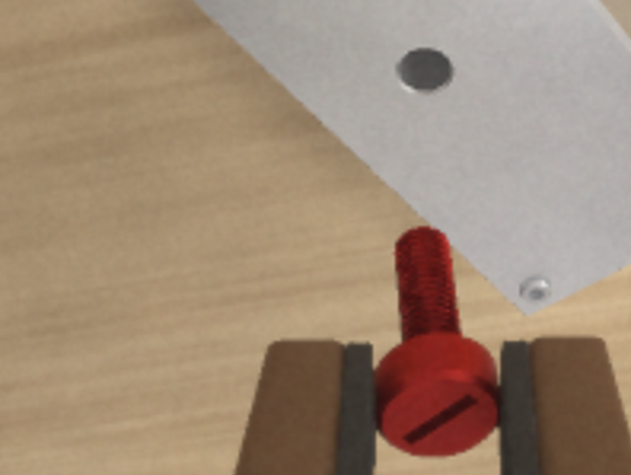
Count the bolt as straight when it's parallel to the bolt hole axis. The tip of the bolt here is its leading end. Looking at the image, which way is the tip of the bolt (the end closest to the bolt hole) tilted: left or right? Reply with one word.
left
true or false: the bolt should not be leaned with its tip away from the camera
true
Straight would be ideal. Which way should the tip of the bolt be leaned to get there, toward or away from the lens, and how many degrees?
Toward the lens, 3.2°
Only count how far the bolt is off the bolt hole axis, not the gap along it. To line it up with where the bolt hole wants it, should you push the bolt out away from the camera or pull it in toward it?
Pull in
